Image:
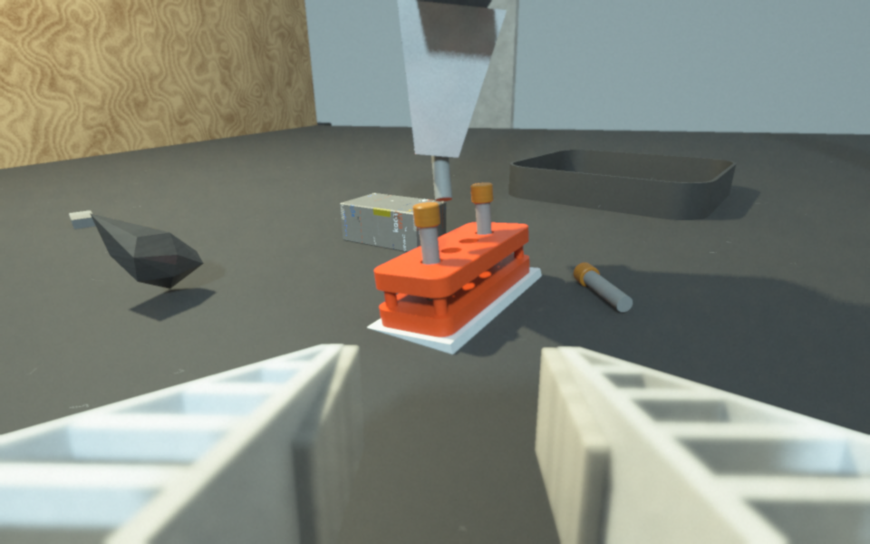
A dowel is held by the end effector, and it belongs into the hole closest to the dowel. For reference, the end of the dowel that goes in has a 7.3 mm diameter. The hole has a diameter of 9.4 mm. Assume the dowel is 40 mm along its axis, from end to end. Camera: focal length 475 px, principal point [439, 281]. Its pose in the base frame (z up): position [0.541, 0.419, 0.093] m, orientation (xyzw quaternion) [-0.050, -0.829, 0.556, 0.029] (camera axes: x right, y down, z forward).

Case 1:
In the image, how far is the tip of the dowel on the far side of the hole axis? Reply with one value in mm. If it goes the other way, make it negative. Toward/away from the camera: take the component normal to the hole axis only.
-1

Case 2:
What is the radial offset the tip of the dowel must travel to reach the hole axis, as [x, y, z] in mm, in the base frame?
[-1.4, -1.1, 0.0]

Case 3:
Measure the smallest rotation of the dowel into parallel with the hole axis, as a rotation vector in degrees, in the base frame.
[-23, 3, 2]

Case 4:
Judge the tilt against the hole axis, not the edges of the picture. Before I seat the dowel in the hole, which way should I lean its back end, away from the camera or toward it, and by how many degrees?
Toward the camera, by 24 degrees.

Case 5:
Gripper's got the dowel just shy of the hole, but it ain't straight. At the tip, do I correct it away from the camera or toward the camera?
Away

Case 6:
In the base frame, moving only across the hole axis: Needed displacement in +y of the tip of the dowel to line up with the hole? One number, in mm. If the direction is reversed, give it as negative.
-1

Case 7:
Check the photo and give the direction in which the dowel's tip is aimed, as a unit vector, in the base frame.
[-0.02, 0.45, -0.89]
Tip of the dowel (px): [443, 199]
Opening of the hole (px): [451, 250]
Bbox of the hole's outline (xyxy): [440, 247, 461, 253]
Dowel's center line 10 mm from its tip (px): [441, 176]
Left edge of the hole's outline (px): [440, 251]
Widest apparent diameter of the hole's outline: 21 px
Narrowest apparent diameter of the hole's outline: 6 px
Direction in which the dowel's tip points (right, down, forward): [0.08, 0.99, -0.08]
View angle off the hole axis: 74°
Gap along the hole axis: 23 mm
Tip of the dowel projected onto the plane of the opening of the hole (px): [448, 251]
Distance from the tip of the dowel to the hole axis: 2 mm
